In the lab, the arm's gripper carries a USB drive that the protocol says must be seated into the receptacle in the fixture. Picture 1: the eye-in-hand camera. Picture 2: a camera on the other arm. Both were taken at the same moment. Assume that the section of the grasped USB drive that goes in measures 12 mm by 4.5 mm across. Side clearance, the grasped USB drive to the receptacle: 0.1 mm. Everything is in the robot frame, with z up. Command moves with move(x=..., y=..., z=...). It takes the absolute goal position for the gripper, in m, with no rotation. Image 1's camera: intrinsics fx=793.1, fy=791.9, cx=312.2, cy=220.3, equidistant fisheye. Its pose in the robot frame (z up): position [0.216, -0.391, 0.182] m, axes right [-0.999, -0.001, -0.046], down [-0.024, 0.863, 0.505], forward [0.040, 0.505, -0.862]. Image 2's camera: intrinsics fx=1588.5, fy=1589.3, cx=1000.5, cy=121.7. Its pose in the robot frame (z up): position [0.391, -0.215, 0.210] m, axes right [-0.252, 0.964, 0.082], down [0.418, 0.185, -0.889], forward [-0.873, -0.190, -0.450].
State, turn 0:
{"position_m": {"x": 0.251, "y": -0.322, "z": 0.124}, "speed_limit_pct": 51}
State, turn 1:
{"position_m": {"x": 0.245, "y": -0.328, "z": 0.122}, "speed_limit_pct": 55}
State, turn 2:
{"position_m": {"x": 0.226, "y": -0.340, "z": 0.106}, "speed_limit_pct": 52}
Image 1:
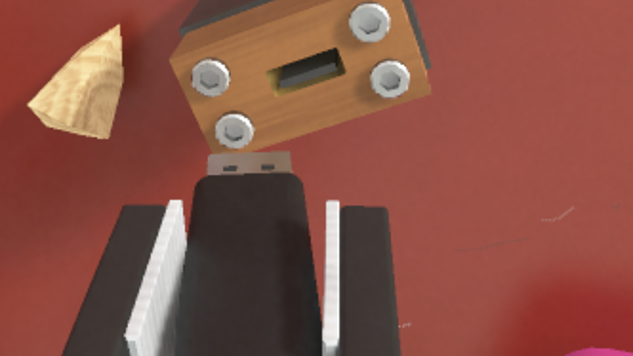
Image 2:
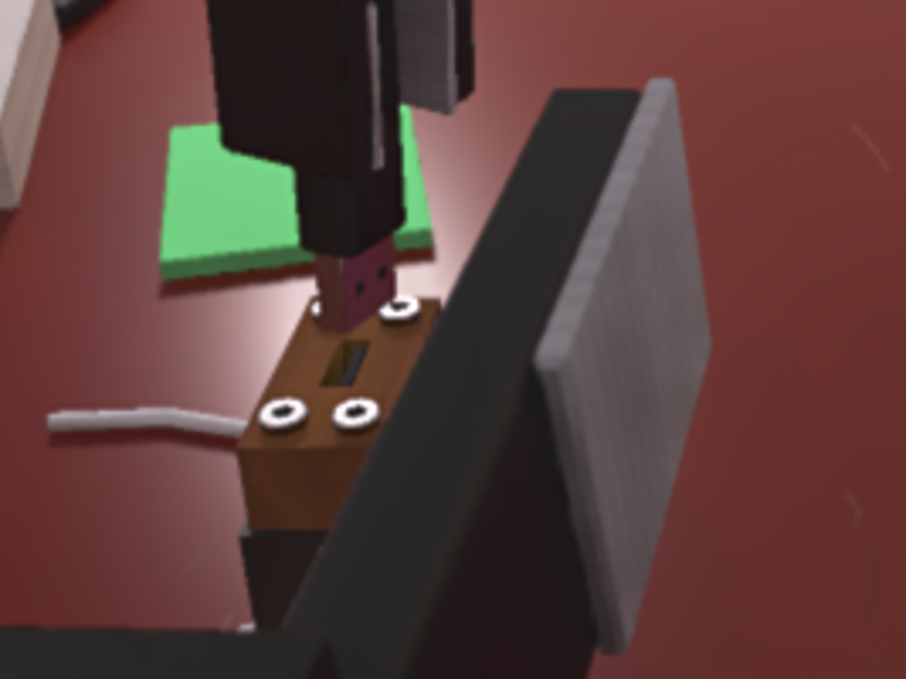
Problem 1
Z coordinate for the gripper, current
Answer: 0.106
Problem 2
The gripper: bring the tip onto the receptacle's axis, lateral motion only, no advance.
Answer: move(x=0.219, y=-0.349, z=0.106)
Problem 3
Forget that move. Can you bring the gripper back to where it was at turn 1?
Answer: move(x=0.245, y=-0.328, z=0.122)
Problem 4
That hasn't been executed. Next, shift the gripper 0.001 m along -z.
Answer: move(x=0.226, y=-0.340, z=0.105)
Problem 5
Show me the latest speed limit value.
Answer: 52%
